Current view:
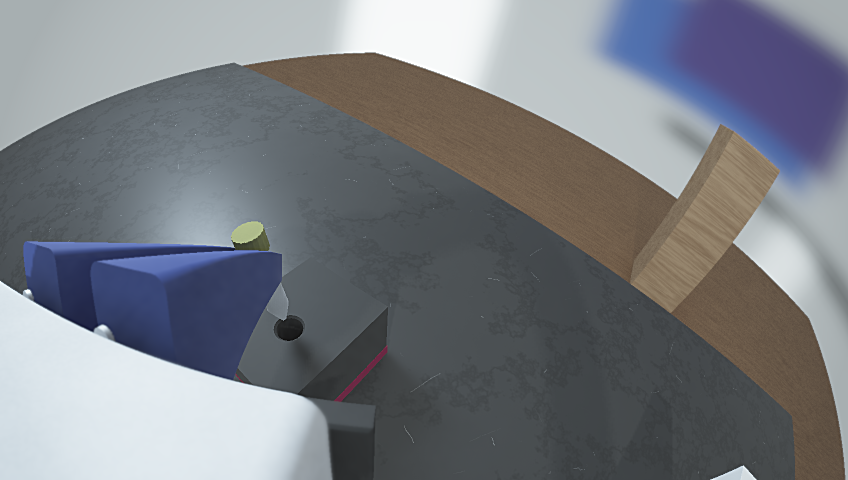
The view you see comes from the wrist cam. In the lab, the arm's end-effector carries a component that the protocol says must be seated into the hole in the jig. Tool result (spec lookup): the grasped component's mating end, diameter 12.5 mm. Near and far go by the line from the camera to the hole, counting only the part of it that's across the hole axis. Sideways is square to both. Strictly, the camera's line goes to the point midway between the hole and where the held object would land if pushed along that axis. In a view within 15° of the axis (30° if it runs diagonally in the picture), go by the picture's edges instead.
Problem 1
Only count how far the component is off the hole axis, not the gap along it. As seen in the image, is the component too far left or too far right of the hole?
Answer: Too far left
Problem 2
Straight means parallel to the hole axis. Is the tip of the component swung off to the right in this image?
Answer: Yes.
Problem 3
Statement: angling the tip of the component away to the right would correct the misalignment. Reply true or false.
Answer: false
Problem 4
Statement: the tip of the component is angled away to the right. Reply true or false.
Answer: true
